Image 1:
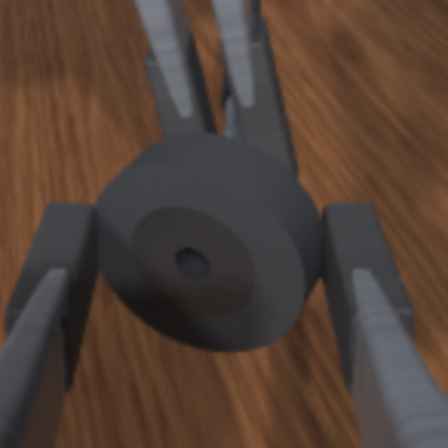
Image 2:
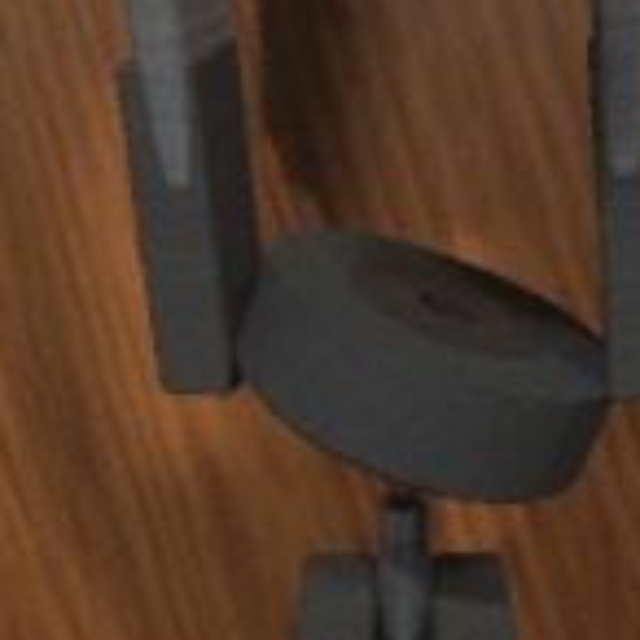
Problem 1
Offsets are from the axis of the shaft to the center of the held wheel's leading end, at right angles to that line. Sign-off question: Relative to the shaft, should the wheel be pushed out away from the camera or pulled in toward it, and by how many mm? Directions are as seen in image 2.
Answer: Out away from the camera, 4.2 mm
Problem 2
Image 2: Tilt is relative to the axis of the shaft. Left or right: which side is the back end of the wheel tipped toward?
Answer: Right
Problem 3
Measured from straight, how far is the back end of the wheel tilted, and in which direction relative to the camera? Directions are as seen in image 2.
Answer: 5°, toward the camera
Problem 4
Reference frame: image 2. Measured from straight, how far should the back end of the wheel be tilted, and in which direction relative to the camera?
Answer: 5°, away from the camera
